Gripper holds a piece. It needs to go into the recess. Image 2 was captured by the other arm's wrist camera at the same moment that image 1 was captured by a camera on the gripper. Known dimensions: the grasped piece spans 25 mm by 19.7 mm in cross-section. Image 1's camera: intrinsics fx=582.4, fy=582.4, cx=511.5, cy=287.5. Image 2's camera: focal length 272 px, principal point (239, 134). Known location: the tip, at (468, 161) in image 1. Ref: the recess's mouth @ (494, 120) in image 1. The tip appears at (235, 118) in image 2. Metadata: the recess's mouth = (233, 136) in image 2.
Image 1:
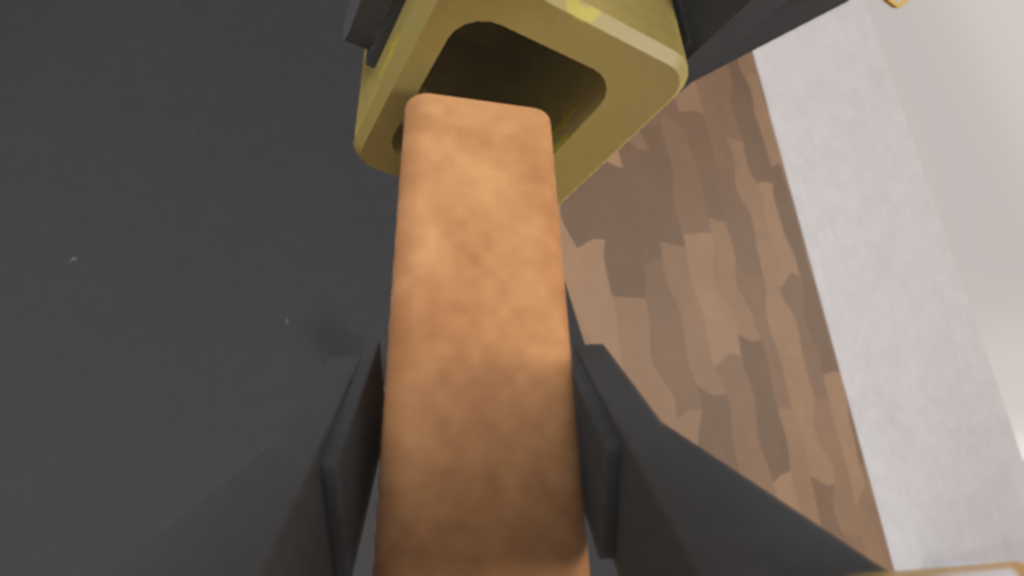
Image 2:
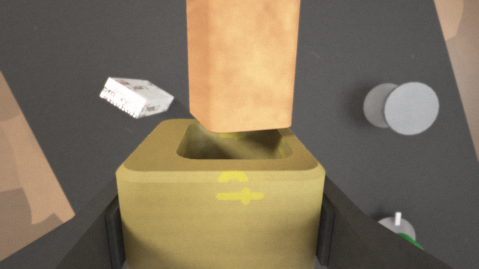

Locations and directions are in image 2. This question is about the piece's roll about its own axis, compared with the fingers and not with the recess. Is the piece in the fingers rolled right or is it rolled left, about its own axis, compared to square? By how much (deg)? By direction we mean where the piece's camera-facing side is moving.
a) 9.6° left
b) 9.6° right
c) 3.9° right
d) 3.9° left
a
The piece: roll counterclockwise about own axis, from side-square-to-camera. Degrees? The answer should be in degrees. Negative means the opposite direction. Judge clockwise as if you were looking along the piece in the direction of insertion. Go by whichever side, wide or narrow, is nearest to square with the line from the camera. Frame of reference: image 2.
20.4
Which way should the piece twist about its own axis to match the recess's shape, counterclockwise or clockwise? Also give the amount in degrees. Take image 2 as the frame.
clockwise, 17.7°
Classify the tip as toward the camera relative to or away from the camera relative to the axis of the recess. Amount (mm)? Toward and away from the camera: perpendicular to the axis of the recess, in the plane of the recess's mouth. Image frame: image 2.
away, 7 mm
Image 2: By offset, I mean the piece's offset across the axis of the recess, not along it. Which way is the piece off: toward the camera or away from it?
Away from the camera, 7 mm.
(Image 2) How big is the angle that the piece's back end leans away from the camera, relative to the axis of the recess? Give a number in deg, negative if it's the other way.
0.0
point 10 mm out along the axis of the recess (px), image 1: (495, 176)
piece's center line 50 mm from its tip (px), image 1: (468, 522)
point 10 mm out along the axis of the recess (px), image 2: (234, 94)
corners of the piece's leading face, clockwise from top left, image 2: (187, 110), (251, 107), (296, 127), (211, 134)
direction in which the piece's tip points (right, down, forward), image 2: [-0.02, 0.96, 0.28]
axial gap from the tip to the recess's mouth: 3 mm
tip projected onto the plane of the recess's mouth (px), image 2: (235, 129)
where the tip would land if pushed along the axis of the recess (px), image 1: (468, 146)
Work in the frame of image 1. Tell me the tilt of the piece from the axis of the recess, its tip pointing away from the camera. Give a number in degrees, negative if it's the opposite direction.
0.0
